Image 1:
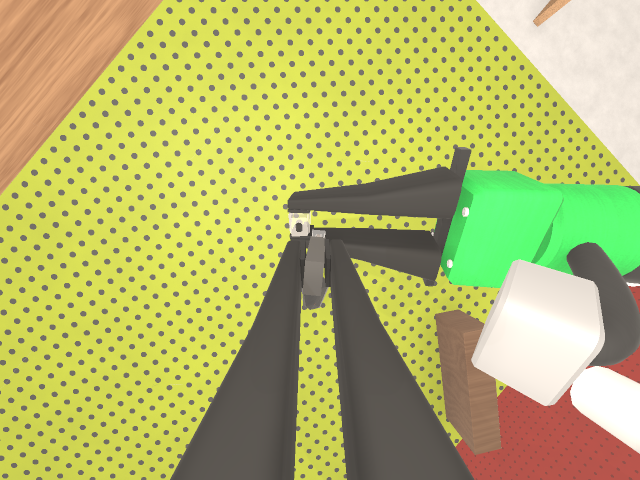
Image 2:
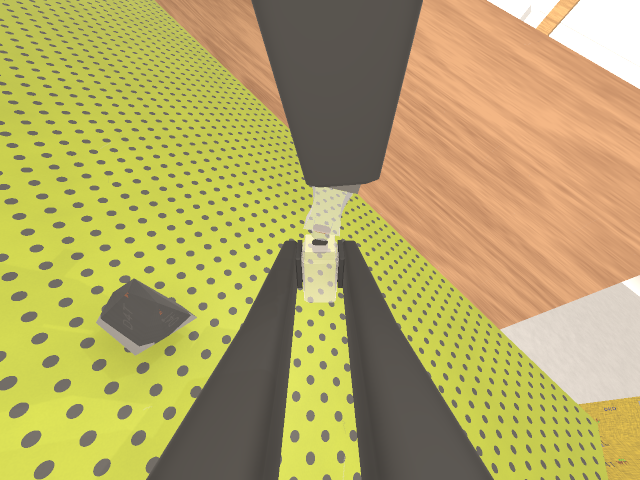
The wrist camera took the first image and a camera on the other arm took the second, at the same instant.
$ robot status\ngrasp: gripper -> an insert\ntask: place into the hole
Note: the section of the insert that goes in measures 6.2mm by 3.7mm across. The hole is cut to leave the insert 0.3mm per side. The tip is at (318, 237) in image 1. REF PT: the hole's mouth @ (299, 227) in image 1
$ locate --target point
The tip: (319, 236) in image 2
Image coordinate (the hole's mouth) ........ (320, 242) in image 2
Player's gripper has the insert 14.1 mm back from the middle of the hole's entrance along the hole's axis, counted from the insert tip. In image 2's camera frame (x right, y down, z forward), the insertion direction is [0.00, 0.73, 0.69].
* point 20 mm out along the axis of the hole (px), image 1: (297, 243)
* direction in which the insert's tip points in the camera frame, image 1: [0.03, -0.31, 0.95]
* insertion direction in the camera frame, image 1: [-0.03, -0.49, 0.87]
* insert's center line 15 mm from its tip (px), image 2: (329, 200)
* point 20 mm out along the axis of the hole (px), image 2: (320, 203)
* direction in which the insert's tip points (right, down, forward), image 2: [-0.19, 0.75, 0.63]
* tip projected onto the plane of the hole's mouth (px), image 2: (319, 263)
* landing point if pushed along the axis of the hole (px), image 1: (317, 227)
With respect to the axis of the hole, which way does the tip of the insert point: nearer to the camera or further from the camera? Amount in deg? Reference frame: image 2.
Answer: nearer, 3°
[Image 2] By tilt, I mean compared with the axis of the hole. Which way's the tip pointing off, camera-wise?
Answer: Toward the camera.
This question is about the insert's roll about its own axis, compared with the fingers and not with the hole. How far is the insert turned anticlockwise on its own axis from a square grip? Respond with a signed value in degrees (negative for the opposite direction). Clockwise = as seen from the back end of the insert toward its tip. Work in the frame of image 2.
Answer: -6
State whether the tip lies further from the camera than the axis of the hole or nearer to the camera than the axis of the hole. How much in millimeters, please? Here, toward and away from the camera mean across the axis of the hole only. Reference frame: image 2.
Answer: nearer, 12.0 mm
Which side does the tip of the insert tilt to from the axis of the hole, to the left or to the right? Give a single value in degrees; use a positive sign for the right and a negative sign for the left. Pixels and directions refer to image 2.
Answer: -11
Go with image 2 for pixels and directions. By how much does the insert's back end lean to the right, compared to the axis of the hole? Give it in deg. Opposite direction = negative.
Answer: 11
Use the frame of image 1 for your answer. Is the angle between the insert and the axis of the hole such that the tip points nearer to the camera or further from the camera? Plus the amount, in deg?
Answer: further, 11°
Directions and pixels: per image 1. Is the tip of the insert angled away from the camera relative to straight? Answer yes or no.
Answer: yes
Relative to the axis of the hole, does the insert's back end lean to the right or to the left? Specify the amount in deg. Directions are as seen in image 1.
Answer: left, 4°
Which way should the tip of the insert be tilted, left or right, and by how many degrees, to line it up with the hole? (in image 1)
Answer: Left, 4 degrees
